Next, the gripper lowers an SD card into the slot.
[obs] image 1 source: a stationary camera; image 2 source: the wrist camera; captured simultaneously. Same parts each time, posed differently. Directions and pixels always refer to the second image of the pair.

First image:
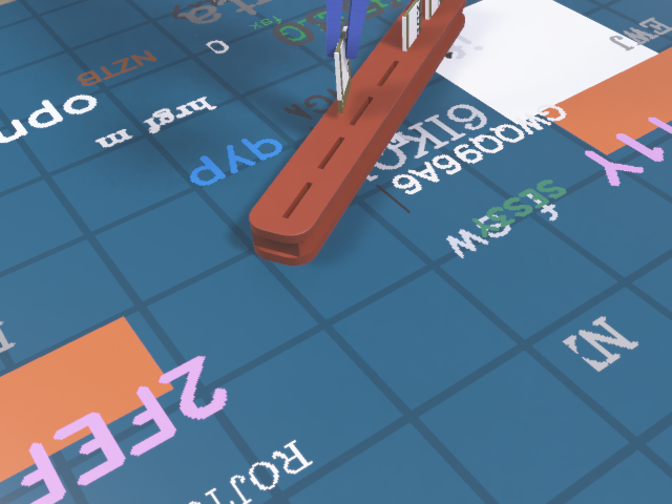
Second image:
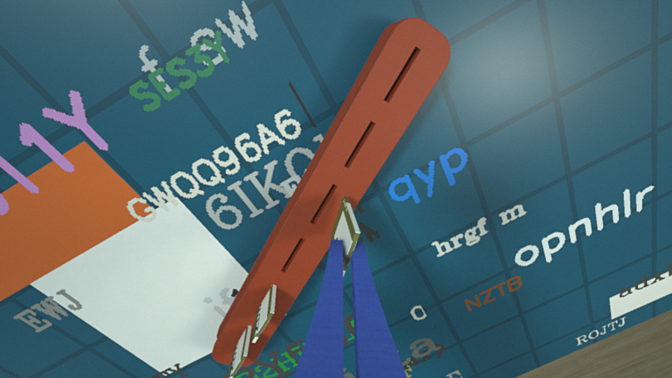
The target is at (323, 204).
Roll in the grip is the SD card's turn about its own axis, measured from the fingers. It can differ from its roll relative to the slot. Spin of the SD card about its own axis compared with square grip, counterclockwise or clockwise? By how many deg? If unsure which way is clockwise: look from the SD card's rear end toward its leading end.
13° clockwise
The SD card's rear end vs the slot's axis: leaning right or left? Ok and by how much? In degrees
0°
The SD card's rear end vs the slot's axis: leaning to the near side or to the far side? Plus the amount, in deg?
0°

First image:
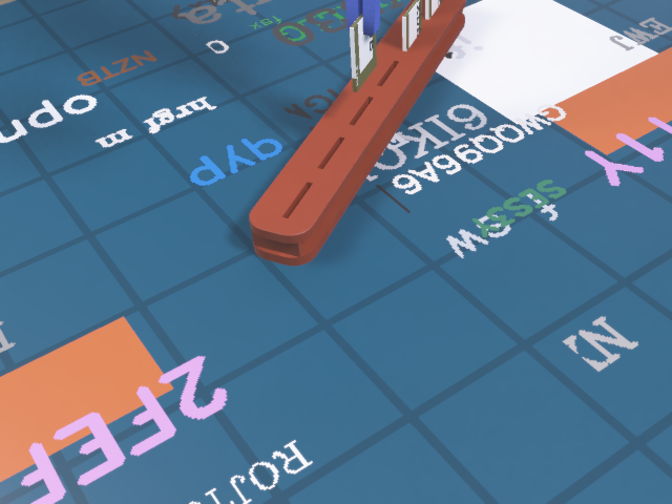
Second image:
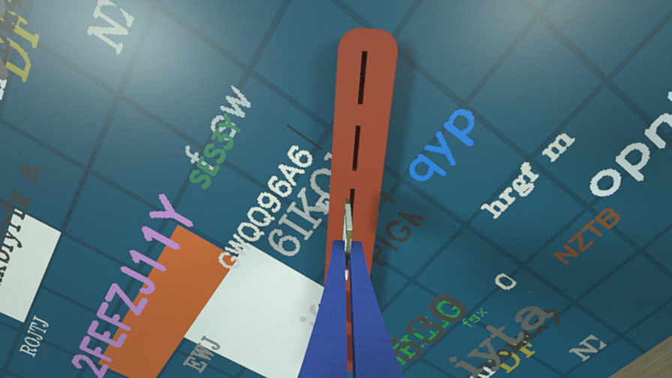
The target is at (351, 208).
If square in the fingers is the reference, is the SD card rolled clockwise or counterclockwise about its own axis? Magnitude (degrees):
0°
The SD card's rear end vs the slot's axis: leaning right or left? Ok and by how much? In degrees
0°
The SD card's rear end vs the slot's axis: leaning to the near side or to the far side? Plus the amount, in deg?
0°

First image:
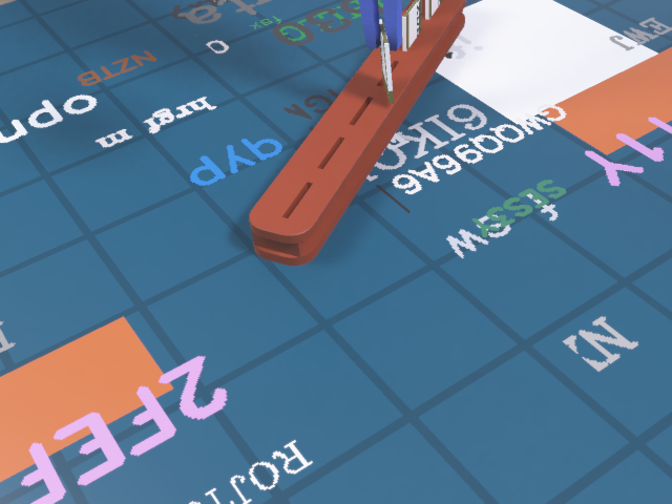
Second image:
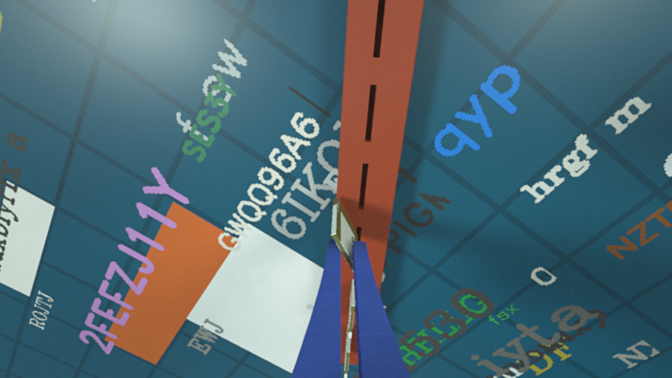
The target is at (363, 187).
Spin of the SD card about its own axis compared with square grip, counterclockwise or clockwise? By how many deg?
30° counterclockwise
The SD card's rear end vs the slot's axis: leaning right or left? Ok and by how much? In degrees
4° right
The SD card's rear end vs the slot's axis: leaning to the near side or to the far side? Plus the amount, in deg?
0°

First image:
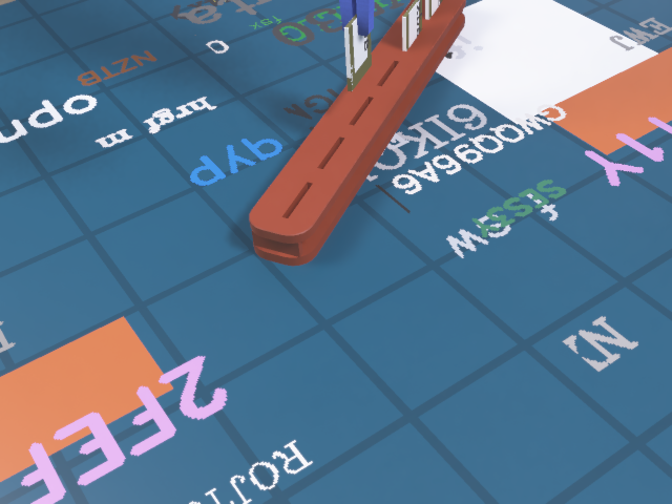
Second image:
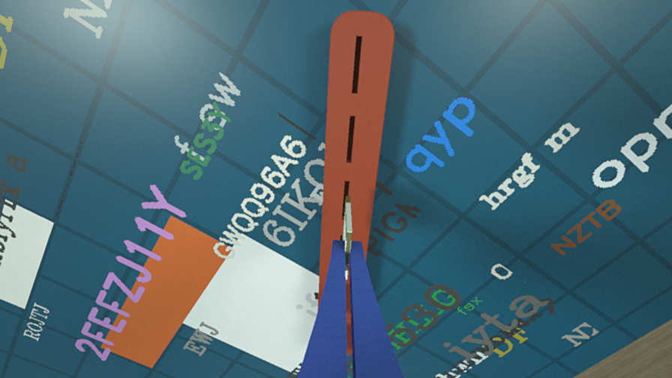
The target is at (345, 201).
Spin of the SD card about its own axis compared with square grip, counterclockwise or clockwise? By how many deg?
0°
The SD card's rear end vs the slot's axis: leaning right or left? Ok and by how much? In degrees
0°
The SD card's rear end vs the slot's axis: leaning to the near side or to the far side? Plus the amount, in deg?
0°
